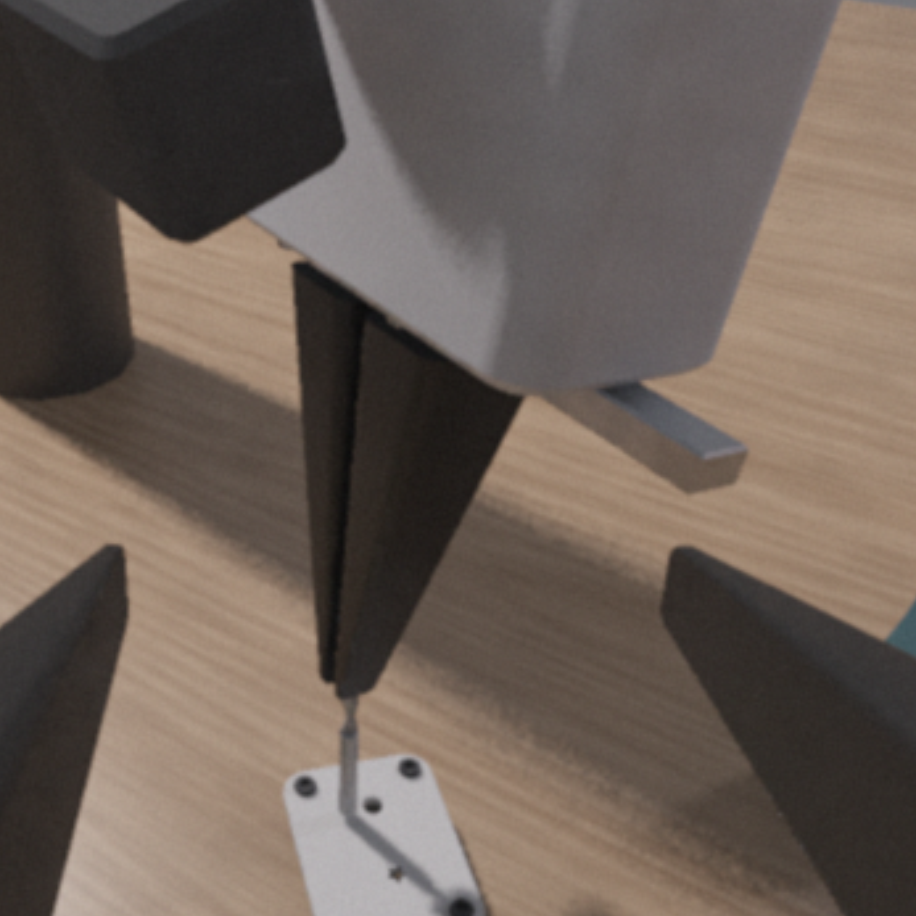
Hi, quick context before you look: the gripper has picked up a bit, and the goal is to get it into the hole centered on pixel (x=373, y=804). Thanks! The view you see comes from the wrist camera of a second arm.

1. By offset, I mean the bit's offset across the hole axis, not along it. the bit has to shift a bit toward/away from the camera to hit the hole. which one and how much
away, 4 mm

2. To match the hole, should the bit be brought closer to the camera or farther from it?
Farther

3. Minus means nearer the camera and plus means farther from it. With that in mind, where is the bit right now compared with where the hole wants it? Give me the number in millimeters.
-4 mm

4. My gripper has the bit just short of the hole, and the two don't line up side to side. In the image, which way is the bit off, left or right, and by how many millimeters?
Left, 6 mm

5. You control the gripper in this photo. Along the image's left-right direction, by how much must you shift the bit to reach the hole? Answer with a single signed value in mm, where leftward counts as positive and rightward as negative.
-6 mm
